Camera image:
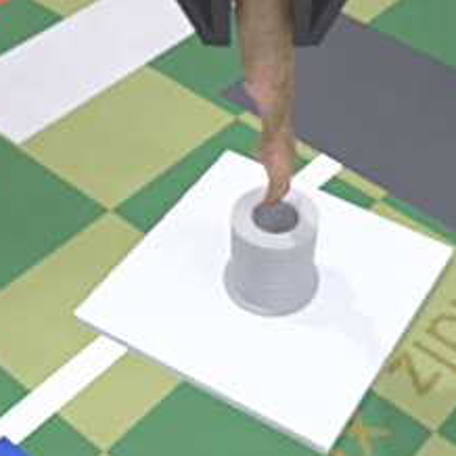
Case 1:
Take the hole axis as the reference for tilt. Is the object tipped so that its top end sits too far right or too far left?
left
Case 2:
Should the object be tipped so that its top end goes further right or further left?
right
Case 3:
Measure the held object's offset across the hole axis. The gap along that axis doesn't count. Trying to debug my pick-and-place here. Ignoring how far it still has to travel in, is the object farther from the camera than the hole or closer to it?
Farther
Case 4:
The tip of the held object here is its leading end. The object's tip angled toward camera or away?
away
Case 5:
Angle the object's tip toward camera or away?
toward
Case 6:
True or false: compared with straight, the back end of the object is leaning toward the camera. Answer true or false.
true
